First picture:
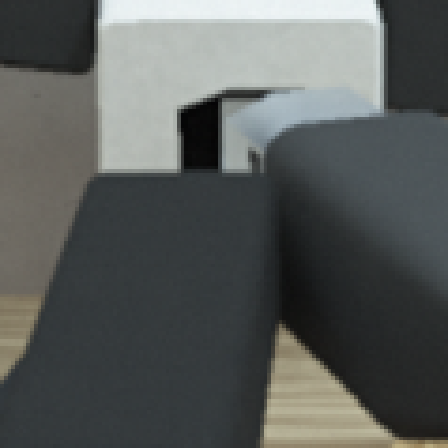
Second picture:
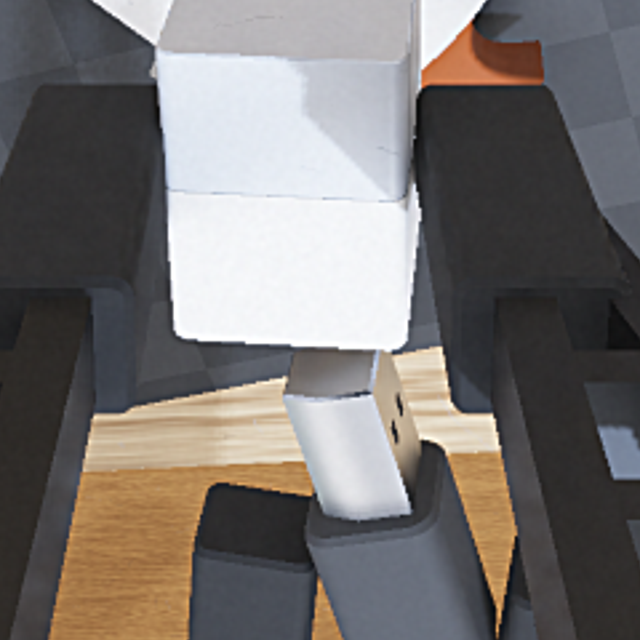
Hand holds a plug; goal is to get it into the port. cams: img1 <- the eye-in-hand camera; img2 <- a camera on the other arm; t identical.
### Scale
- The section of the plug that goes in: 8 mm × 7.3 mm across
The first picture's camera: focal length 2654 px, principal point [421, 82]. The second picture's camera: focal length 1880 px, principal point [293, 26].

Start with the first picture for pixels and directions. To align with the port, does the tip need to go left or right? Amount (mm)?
Left, 2.6 mm

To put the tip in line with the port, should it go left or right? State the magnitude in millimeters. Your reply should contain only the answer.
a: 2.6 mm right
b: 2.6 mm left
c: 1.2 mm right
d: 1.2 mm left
b

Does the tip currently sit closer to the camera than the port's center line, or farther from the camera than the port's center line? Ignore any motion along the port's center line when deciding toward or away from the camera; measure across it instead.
Closer

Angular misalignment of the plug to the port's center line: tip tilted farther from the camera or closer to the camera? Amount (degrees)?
0 degrees
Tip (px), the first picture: [285, 158]
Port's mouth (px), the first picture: [241, 154]
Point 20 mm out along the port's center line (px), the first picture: [251, 271]
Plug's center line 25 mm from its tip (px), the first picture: [446, 290]
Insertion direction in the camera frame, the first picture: [-0.09, -0.28, 0.95]
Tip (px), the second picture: [331, 366]
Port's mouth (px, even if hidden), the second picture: [302, 274]
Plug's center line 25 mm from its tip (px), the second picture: [416, 610]
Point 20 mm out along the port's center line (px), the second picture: [307, 475]
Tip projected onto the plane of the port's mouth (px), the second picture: [330, 292]
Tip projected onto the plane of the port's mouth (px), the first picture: [280, 121]

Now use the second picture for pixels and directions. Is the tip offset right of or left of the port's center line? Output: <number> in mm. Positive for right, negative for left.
2.1
